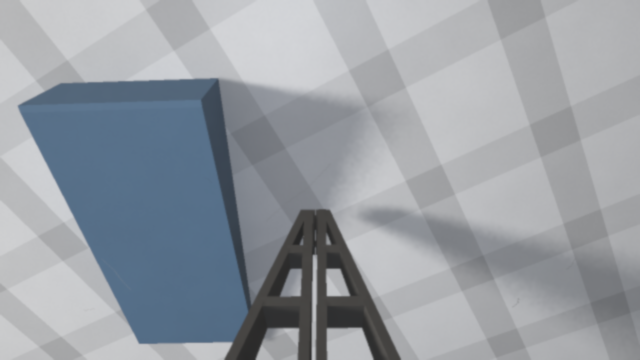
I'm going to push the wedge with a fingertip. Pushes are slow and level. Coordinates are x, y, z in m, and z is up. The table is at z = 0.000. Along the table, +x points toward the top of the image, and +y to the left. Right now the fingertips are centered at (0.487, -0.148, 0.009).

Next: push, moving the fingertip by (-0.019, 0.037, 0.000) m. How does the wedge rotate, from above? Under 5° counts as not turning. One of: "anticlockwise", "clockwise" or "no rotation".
clockwise

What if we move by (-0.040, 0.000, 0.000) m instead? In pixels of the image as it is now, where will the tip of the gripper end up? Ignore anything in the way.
(316, 304)

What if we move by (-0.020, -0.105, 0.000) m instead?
(615, 263)

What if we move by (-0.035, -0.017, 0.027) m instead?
(367, 355)

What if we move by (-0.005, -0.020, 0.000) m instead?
(374, 228)
